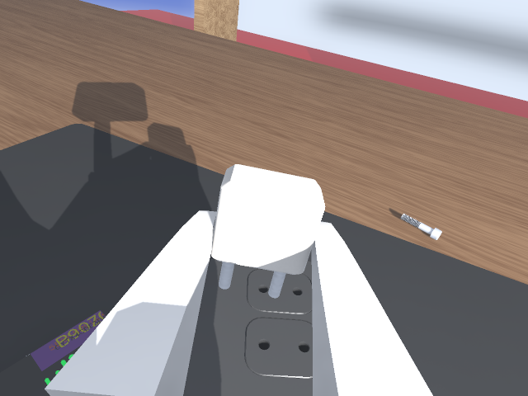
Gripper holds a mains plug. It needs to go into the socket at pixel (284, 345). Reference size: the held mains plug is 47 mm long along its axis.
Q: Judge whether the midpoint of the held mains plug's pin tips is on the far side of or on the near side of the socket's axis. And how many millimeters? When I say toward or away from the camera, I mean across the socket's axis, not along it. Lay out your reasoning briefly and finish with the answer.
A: Leading end at (248, 290), socket at (284, 345)
Gap along the axis ≈ 43.8 mm
Pushed straight in, it lands at (238, 354)
Its miss has a component of 20.2 px to the near side
Scale that way ≈ 2.02 px/mm
Offset = 20.2 / 2.02 = 10.0 mm
Answer: Near side, 10.0 mm
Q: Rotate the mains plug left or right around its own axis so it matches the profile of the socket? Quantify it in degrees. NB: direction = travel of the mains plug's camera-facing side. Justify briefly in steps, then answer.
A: Across its leading end, its midline runs from (218, 284) to (278, 295)
Matched to the socket, that would run from (218, 286) to (278, 294)
So it's rolled about 4° left
Answer: Right, 4 degrees
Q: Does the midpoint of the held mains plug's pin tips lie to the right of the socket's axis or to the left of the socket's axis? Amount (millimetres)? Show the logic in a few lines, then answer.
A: Leading end at (248, 290), socket at (284, 345)
Gap along the axis ≈ 43.8 mm
Pushed straight in, it lands at (238, 354)
Its miss has a component of 42.2 px left
Scale that way ≈ 2.18 px/mm
Offset = 42.2 / 2.18 = 19.4 mm
Answer: Left, 19.4 mm
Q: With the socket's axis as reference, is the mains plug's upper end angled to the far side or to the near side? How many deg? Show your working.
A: Leading end at (248, 290)
30 mm back along its center line: (264, 225)
If it were straight, that would be at (258, 229)
The difference has a component of 6.5 px to the far side
At about 1.94 px/mm, that's 6.5 / 1.94 = 3.4 mm
Its upper end leans asin(3.4 / 30) = 7° that way, so its leading end points to the near side
Answer: Far side, 7 degrees
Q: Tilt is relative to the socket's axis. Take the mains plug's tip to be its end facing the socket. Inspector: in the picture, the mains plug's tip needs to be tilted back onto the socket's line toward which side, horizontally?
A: Right
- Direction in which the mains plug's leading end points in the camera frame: [-0.20, 0.86, 0.48]
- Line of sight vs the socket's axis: 33 degrees
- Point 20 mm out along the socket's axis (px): (291, 319)
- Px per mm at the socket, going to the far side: 1.9
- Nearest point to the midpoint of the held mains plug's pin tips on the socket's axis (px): (302, 283)
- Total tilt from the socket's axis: 7 degrees
